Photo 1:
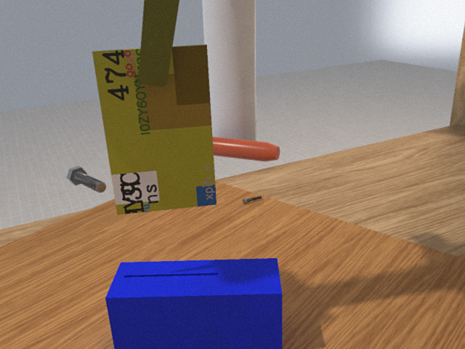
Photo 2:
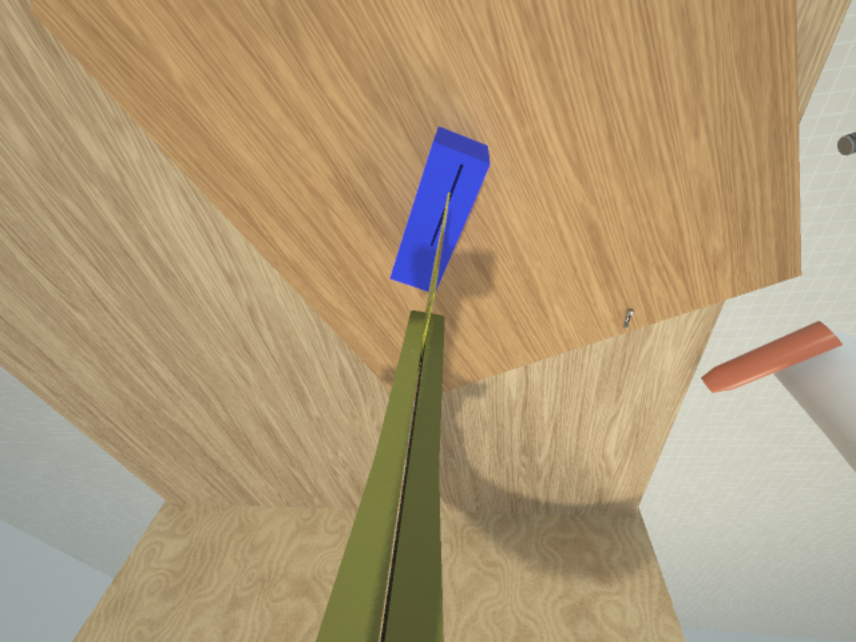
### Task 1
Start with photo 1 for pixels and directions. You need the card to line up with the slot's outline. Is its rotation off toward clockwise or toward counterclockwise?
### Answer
It's off toward counterclockwise.
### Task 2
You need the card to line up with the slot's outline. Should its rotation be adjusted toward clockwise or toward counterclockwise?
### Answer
It should be adjusted toward clockwise.
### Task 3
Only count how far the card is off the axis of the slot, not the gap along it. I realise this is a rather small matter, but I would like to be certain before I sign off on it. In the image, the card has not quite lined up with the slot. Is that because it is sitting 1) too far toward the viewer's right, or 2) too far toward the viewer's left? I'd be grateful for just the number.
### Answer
1
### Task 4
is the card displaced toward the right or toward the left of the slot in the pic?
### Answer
toward the right
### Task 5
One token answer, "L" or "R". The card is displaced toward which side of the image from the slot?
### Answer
R
